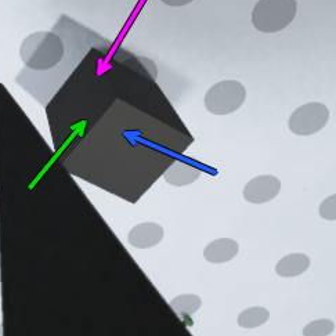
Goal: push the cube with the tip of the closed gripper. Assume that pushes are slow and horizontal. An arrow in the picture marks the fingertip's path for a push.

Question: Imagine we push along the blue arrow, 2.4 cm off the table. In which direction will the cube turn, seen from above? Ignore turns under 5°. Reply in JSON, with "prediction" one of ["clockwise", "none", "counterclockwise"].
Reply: {"prediction": "none"}
